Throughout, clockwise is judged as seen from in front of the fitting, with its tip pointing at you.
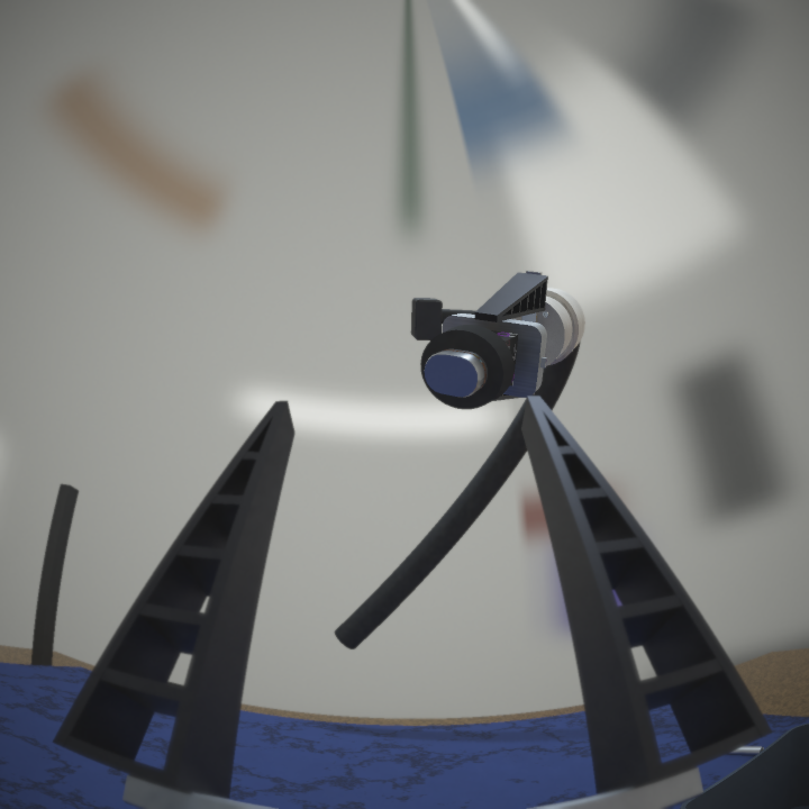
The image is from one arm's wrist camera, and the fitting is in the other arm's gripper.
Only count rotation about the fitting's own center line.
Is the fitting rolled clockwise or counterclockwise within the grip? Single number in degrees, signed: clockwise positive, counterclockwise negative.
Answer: -1
